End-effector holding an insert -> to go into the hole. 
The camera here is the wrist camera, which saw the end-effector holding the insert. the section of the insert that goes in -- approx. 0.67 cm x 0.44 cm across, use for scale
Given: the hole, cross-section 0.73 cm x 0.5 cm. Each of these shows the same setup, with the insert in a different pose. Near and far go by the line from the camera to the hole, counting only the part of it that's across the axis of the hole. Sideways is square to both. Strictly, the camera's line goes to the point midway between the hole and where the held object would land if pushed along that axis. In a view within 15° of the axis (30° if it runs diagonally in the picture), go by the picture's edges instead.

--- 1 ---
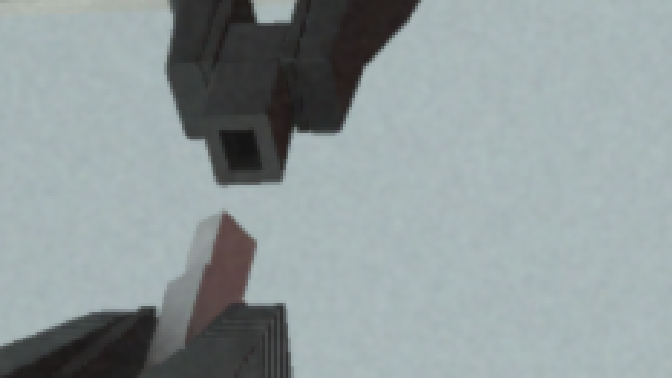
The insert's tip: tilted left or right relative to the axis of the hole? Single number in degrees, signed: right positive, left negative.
0
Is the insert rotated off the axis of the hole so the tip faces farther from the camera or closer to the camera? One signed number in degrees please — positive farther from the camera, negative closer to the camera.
0
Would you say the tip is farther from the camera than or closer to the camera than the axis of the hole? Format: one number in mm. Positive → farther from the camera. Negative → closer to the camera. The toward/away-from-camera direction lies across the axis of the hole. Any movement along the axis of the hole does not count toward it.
1
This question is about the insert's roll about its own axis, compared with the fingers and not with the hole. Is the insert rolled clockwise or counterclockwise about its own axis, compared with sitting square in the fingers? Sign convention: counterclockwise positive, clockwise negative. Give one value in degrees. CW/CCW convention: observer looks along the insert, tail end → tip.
28

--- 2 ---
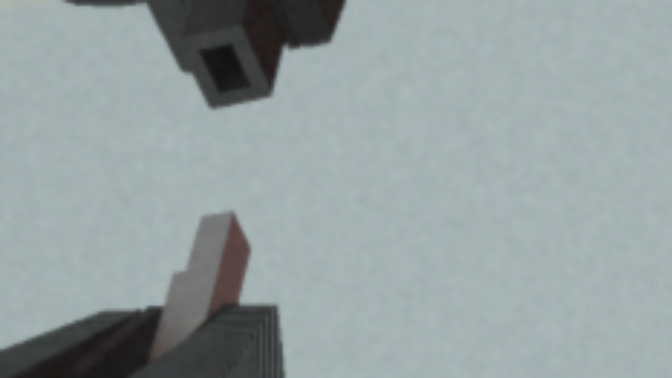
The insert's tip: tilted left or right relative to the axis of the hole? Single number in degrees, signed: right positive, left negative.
0
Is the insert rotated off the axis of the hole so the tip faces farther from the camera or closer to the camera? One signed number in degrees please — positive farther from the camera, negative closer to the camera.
0
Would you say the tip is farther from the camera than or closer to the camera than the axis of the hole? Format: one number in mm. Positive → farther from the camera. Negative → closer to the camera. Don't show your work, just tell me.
9
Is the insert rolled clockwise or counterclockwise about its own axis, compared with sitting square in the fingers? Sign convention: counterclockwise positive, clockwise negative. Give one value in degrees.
9

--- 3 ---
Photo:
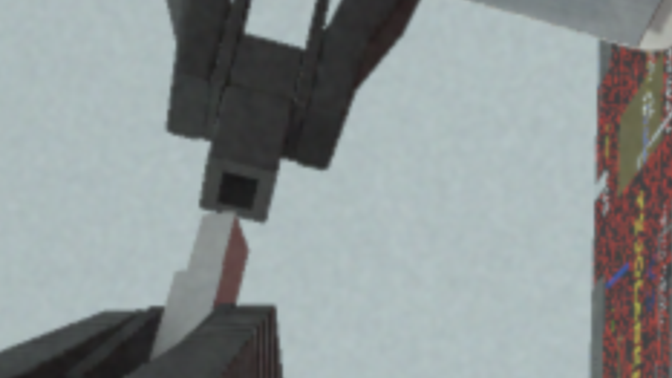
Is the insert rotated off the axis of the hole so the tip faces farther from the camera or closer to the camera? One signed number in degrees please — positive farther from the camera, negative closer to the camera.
12
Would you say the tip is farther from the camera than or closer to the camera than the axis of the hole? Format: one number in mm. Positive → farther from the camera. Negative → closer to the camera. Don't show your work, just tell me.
-4
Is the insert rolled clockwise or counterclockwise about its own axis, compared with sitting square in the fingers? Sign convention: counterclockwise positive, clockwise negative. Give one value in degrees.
4

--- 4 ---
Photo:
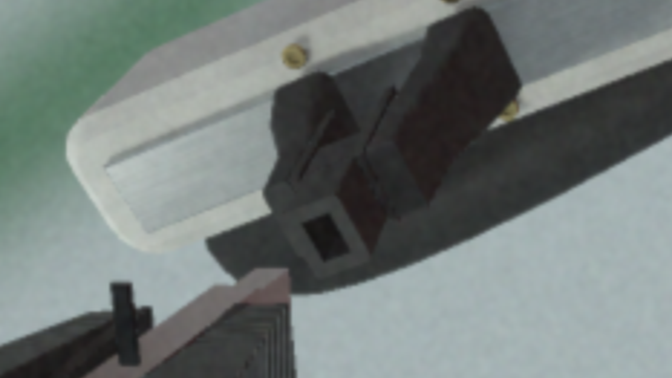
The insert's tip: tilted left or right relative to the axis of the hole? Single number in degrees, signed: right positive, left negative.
11
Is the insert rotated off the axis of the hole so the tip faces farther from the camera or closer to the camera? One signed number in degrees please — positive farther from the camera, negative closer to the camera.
10
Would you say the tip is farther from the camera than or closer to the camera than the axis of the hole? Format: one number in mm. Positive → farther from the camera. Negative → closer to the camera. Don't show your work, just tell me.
-2
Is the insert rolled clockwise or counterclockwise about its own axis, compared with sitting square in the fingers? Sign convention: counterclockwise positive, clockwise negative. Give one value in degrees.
-2

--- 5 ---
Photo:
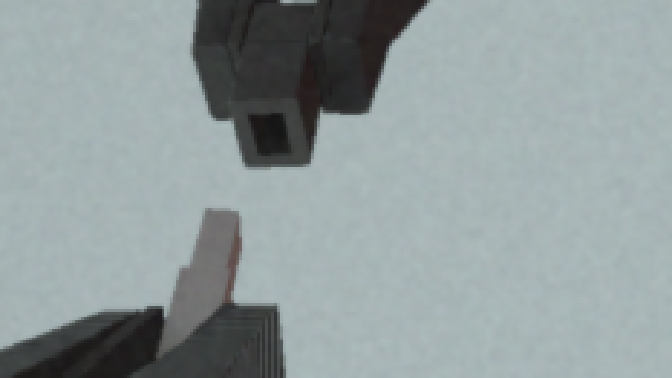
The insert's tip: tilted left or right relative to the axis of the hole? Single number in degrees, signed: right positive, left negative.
0
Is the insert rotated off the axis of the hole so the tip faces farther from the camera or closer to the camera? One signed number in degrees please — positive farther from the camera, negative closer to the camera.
0
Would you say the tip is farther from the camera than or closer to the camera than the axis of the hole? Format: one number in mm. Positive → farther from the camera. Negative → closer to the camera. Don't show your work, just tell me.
3
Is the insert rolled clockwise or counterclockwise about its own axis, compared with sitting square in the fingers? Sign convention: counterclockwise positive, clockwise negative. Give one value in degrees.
-9

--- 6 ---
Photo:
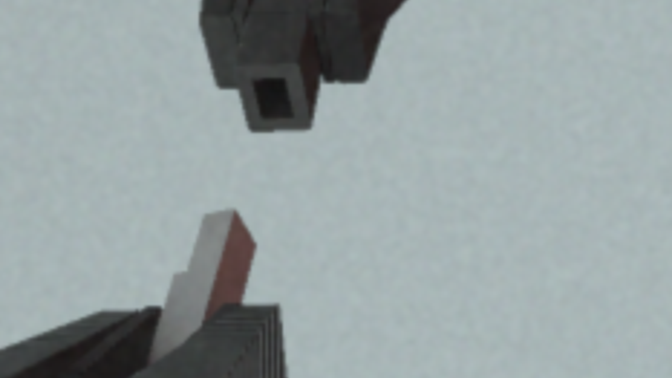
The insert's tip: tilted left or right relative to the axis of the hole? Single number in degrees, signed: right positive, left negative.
1
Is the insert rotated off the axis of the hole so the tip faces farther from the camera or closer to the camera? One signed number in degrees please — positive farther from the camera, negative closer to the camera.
-1
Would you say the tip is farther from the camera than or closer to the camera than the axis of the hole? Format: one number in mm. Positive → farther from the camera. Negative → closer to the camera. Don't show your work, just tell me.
1
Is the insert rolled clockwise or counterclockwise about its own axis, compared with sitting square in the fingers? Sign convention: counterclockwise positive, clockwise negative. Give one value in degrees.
13

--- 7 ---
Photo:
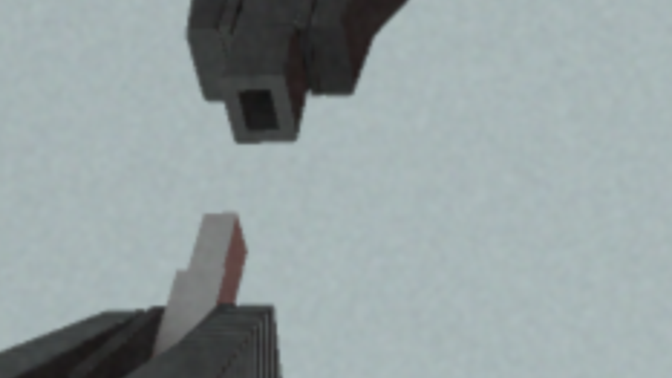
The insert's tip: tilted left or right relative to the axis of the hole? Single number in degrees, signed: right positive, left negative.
0
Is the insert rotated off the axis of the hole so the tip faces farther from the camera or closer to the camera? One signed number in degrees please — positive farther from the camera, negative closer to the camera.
0
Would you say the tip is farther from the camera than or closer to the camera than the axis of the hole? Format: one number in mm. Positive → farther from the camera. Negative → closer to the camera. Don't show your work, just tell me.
0
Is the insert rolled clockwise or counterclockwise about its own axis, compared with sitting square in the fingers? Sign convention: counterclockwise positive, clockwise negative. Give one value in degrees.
0

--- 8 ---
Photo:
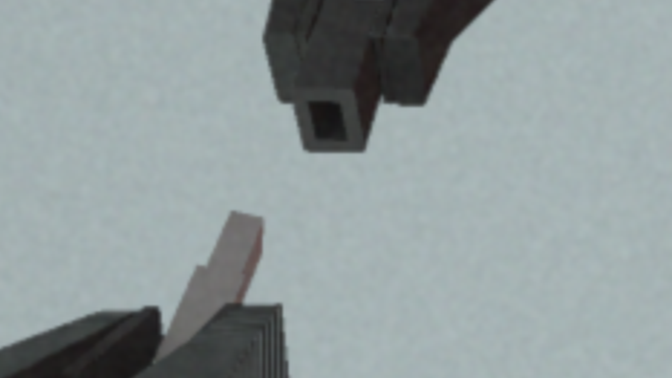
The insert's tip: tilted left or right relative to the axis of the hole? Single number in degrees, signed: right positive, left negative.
2
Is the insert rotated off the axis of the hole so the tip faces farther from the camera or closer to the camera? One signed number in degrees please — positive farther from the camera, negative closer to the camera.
2
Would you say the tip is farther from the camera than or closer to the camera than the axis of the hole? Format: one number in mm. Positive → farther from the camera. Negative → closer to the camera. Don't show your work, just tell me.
-1
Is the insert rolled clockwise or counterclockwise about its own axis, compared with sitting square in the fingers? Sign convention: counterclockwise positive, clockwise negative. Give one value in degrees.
-14
